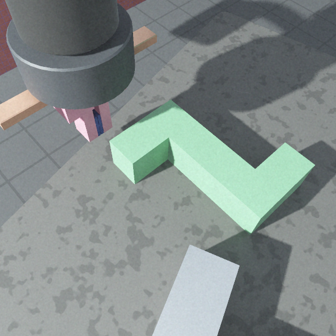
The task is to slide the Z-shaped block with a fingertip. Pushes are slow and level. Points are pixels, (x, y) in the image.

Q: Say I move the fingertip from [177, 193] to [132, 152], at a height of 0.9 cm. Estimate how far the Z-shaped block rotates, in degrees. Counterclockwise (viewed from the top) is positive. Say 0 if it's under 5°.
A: -9
